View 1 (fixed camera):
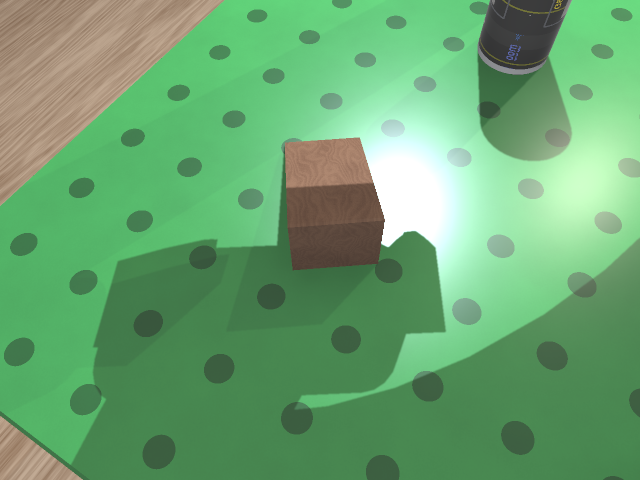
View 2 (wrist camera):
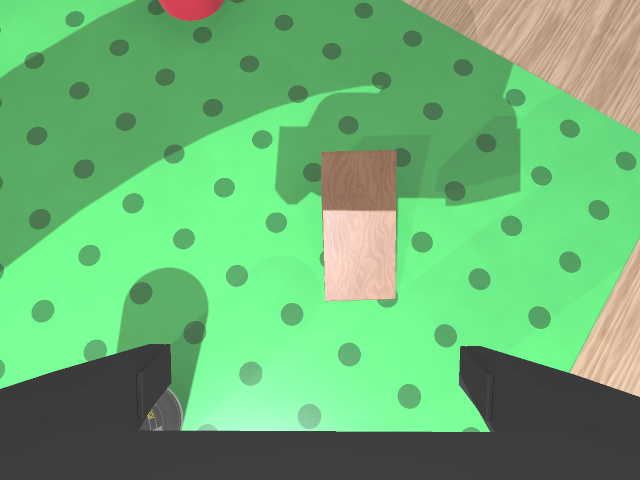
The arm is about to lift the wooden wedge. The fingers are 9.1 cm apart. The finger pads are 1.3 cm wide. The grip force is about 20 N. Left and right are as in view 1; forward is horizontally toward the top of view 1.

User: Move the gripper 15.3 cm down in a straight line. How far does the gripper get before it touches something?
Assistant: All the way
